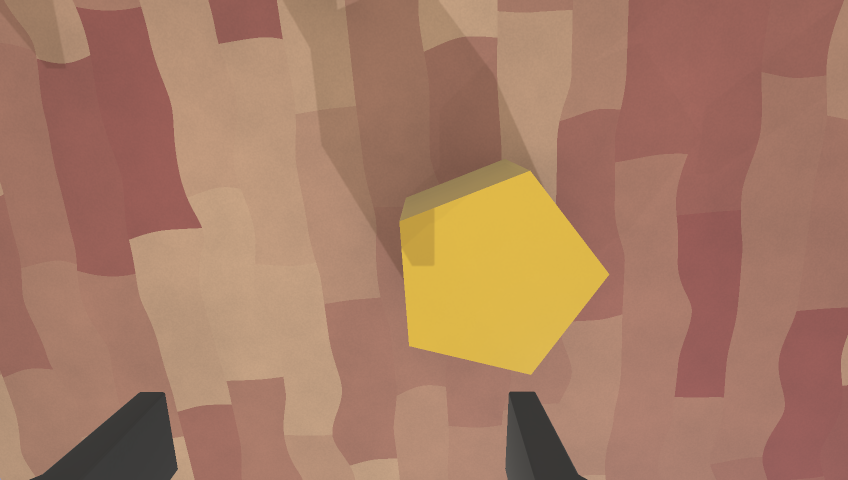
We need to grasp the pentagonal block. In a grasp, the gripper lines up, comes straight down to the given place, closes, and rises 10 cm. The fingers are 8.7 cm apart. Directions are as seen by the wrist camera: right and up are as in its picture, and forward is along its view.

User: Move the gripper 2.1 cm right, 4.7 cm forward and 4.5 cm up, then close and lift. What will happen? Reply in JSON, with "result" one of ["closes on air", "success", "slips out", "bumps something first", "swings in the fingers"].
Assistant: {"result": "bumps something first"}

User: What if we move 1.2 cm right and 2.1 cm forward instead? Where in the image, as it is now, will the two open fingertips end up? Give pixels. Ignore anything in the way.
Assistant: (249, 403) and (534, 402)

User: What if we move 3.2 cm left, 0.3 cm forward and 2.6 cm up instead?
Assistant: (58, 330) and (384, 329)

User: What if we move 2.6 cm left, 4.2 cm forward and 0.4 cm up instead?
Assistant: (163, 369) and (410, 368)

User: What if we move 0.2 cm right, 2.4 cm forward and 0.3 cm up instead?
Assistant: (222, 388) and (500, 388)

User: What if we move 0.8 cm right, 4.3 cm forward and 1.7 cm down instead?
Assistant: (261, 429) and (506, 429)

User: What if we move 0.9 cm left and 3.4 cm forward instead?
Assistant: (202, 388) and (461, 388)
